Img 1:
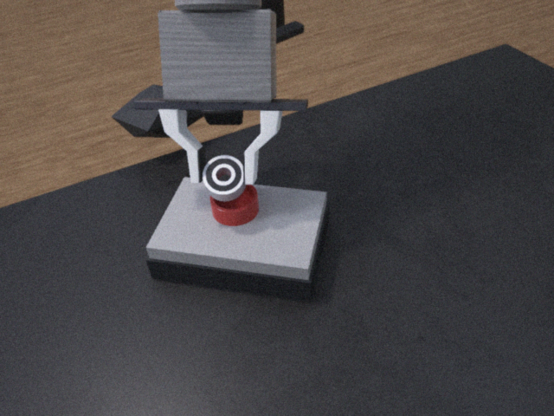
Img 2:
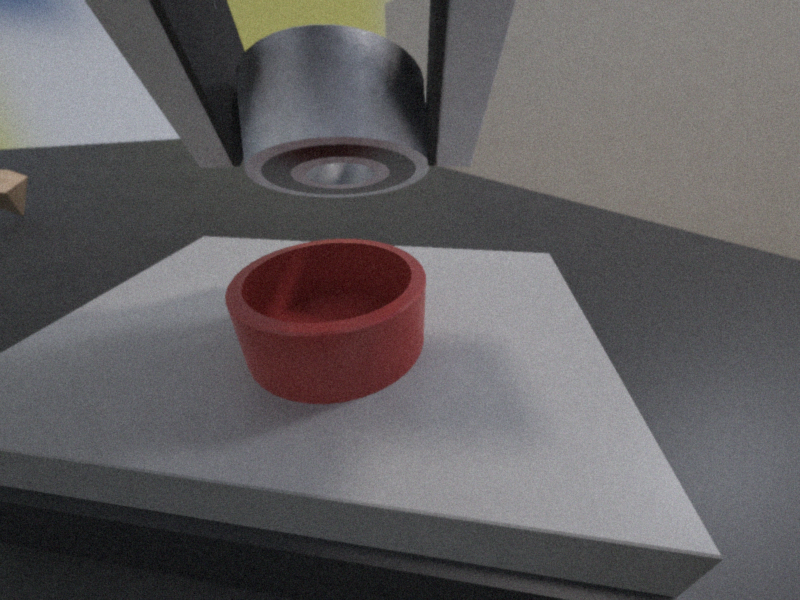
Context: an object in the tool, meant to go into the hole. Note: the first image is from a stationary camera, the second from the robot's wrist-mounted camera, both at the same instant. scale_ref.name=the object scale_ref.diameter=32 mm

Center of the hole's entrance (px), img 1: (233, 195)
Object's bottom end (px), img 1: (225, 181)
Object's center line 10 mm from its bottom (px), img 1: (224, 176)
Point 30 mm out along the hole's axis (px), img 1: (229, 165)
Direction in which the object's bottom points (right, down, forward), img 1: [0.02, 0.32, 0.95]
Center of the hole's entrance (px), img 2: (329, 274)
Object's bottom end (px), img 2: (341, 174)
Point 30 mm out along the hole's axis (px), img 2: (305, 98)
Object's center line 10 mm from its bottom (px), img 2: (336, 118)
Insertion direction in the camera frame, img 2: [0.01, 0.84, 0.54]
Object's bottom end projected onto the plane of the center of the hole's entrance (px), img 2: (350, 264)
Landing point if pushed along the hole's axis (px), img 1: (228, 199)
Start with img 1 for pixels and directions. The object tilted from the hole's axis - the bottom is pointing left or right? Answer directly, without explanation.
Right
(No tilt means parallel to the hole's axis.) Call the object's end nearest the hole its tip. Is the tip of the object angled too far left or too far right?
Too far right
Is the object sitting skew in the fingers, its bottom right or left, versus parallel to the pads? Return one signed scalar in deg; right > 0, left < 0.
-4
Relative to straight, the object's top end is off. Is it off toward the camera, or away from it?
toward
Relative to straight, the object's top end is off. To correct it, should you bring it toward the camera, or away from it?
away
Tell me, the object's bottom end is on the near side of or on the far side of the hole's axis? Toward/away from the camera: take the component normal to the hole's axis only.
Near side
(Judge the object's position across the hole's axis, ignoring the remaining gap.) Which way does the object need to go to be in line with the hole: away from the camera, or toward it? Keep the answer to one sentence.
It needs to go away from the camera.
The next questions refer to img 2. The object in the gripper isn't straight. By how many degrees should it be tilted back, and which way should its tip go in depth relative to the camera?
29°, tip away from the camera
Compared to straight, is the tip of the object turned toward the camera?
Yes
